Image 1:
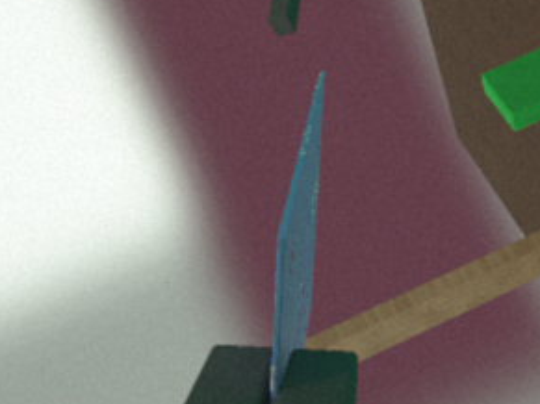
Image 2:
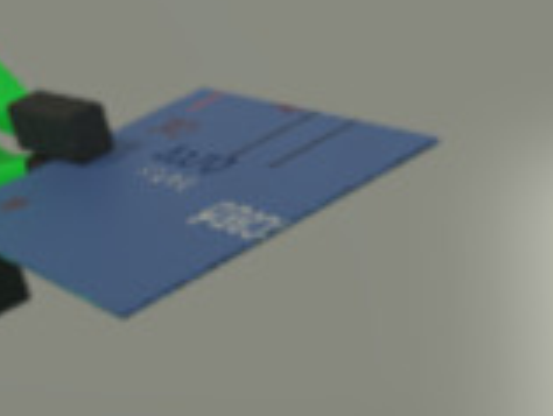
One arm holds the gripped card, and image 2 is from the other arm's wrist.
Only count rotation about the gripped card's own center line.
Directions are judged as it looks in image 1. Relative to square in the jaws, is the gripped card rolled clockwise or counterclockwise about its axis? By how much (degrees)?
clockwise, 2°
